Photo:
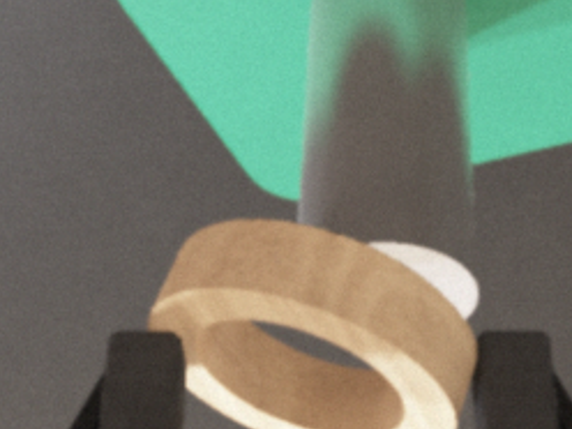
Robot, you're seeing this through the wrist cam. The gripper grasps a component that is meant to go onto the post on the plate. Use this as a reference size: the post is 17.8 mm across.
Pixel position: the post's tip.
(385, 296)
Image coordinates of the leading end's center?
(325, 312)
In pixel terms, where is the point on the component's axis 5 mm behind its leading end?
(306, 362)
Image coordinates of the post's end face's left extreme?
(293, 293)
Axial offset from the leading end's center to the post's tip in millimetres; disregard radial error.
10.1 mm
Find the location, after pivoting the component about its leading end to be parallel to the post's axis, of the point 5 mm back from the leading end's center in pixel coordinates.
(323, 364)
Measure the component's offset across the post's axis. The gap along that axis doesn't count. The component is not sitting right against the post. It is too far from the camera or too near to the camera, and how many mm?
Too near to the camera, by 12.9 mm.
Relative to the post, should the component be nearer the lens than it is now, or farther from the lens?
Farther
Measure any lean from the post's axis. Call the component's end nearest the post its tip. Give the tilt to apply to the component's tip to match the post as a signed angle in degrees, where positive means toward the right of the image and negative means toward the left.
-17°
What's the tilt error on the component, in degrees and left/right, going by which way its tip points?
17° right
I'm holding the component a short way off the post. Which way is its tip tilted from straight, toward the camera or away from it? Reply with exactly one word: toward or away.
toward
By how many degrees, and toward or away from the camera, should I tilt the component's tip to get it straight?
3 degrees, away from the camera.
